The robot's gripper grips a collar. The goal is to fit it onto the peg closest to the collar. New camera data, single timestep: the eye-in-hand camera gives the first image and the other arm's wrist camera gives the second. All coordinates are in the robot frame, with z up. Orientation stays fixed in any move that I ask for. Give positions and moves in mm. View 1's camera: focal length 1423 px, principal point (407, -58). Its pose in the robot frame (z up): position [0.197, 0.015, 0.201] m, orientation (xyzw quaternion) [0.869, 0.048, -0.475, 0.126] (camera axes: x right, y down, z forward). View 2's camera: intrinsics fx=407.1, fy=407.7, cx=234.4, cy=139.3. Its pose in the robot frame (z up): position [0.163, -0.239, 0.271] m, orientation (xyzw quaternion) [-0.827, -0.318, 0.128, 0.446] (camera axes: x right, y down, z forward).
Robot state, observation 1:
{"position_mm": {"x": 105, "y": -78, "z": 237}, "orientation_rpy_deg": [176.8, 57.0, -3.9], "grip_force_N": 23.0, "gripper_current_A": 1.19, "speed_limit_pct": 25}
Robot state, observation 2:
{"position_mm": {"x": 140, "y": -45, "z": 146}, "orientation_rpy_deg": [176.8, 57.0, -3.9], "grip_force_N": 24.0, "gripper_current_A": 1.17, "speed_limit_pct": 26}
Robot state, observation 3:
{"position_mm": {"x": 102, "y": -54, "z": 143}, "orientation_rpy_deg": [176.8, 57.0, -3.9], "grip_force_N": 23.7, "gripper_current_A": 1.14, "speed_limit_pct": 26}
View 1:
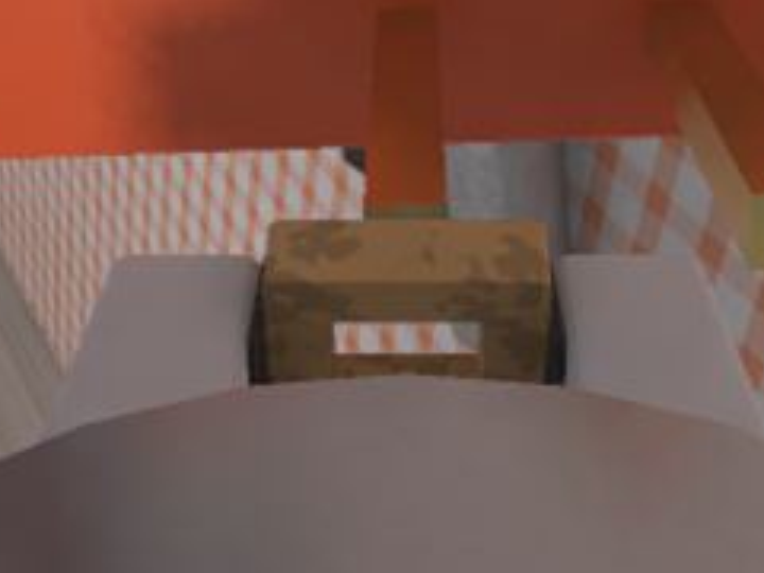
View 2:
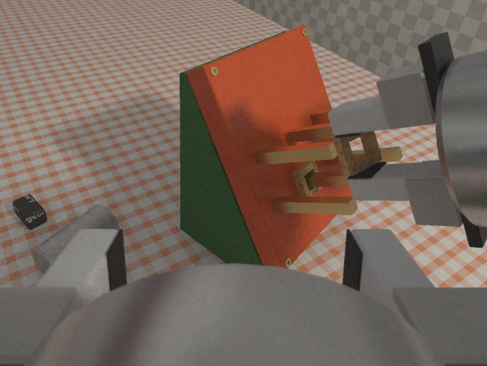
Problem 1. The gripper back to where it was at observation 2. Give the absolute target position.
{"x": 140, "y": -45, "z": 146}
